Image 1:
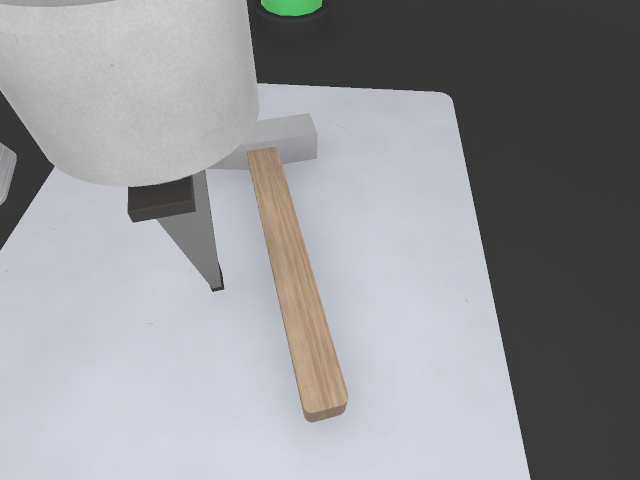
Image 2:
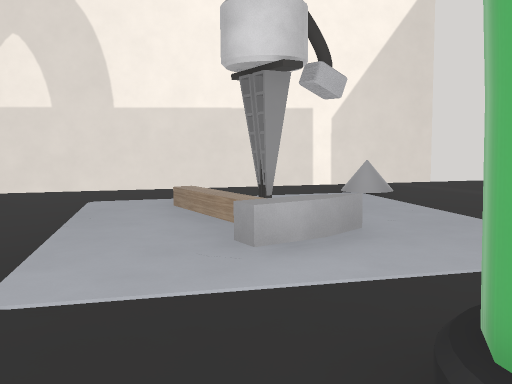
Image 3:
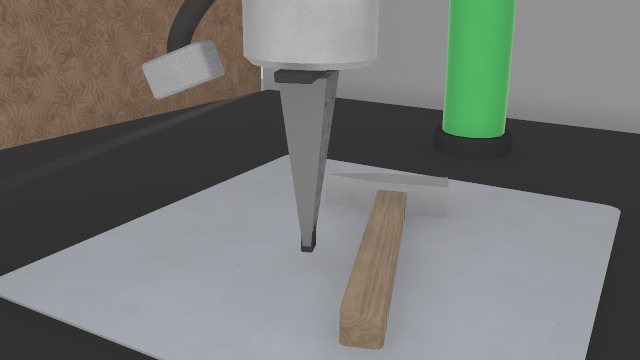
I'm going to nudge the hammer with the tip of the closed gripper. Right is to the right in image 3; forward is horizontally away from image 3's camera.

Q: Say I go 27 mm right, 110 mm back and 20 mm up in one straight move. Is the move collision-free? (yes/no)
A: yes
